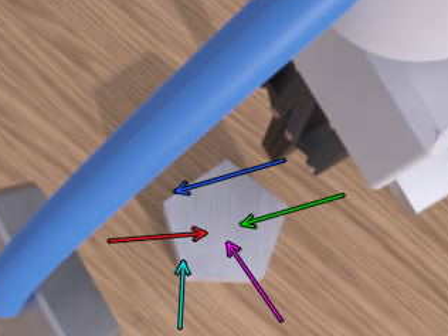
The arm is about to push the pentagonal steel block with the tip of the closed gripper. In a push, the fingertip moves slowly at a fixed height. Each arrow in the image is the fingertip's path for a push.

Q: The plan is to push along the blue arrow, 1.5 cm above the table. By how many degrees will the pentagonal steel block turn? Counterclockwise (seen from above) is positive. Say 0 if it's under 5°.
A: 42
